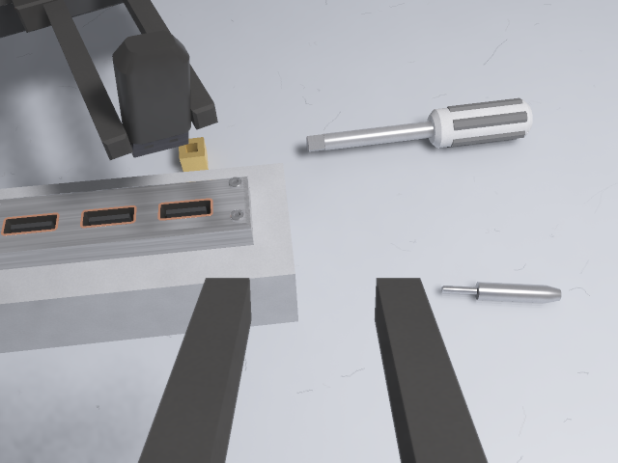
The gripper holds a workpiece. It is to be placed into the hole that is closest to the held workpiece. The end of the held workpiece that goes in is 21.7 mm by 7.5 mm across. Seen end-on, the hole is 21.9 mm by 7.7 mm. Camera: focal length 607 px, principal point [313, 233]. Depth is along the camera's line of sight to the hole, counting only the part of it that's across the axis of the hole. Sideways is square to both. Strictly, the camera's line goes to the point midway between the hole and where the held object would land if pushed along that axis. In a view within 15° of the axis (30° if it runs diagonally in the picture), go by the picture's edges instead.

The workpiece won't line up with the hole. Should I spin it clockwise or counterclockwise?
Spin it 21° clockwise.
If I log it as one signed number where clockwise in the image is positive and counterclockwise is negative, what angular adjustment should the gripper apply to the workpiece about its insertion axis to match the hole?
21°
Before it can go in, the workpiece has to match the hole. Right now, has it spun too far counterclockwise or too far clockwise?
counterclockwise
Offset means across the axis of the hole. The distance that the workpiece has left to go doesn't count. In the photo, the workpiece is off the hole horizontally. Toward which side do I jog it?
The right side
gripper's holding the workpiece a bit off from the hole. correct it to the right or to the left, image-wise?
to the right
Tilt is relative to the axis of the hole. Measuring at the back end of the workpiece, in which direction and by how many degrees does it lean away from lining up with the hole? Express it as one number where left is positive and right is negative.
-9°
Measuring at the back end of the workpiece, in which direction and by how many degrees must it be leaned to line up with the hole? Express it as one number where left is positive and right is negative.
+9°
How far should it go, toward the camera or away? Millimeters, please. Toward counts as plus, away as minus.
+1 mm
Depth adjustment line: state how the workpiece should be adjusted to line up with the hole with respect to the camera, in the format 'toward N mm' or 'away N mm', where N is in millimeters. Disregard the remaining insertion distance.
toward 1 mm
